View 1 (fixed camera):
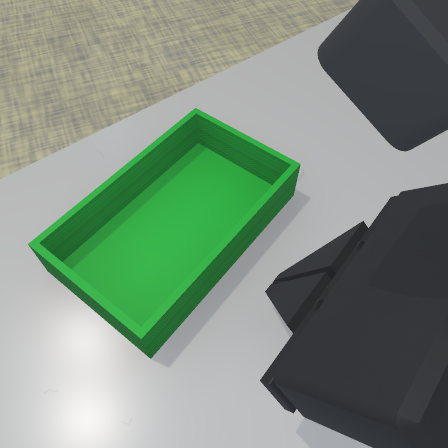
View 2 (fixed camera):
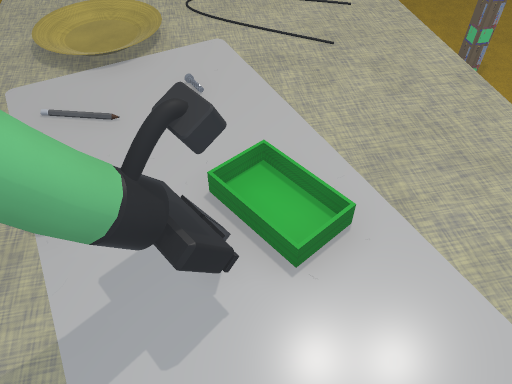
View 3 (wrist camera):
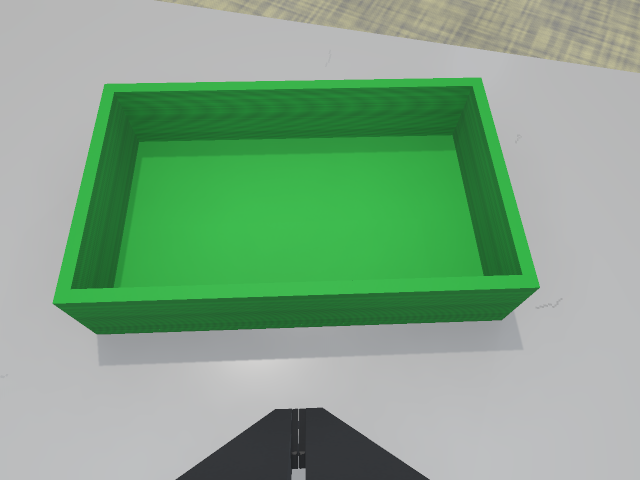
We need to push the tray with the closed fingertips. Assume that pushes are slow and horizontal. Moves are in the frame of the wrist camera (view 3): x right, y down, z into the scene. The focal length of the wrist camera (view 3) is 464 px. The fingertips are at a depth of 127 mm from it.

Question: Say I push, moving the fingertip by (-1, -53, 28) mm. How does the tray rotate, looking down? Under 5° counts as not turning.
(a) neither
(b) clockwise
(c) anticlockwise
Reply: a
